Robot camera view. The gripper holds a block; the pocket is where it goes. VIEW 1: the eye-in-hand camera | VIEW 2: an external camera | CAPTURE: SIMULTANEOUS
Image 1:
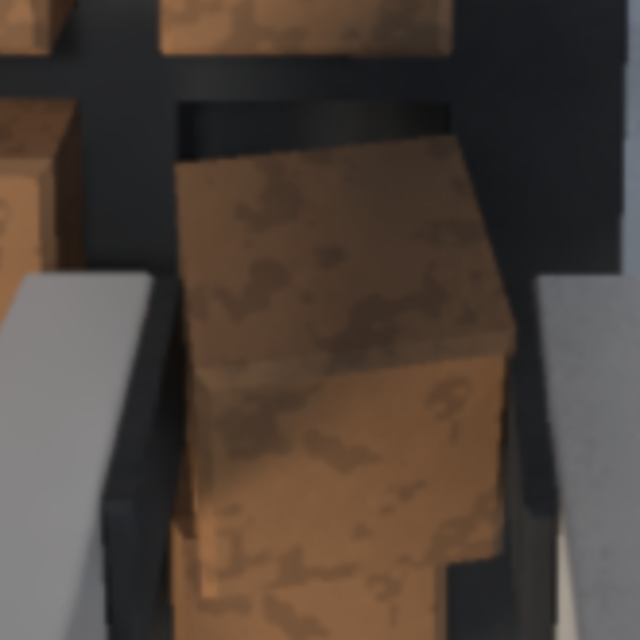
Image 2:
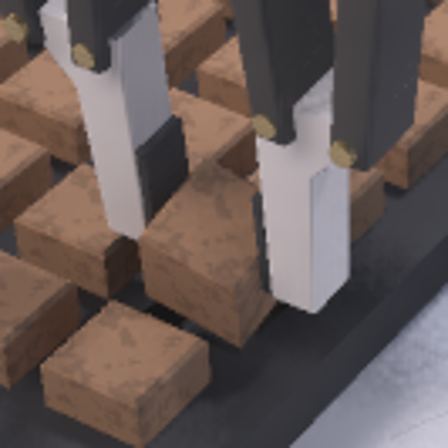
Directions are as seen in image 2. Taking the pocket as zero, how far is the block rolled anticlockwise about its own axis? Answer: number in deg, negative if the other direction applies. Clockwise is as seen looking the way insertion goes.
0
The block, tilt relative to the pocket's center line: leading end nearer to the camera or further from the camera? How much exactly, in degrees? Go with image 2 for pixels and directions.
Further, 18 deg
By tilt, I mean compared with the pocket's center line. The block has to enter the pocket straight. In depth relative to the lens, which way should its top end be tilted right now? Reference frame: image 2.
Away from the lens
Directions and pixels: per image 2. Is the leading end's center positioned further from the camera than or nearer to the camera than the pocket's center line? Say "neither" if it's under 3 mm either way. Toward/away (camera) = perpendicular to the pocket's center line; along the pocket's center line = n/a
neither
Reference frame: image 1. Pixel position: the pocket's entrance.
(313, 228)
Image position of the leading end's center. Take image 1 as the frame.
(314, 248)
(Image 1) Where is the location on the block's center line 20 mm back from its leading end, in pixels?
(355, 467)
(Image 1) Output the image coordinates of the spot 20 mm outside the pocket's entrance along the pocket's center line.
(299, 379)
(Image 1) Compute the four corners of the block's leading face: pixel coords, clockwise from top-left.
(187, 164), (439, 137), (432, 325), (194, 354)
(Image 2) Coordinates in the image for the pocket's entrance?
(223, 302)
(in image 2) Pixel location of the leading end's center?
(225, 283)
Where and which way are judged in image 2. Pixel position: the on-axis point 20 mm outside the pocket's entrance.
(217, 218)
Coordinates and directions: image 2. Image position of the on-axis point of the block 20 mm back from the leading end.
(220, 224)
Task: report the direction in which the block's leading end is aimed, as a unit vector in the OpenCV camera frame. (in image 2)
[-0.06, 0.43, 0.90]
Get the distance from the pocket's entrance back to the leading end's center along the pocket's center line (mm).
4.3 mm
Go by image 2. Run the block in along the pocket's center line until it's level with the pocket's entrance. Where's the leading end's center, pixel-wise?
(226, 300)
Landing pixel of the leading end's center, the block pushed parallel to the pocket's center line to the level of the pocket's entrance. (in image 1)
(317, 219)
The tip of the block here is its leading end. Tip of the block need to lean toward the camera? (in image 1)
No
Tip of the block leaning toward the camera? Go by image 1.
Yes
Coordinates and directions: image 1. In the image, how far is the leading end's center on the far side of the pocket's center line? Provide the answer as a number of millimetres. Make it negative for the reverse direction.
-0.8
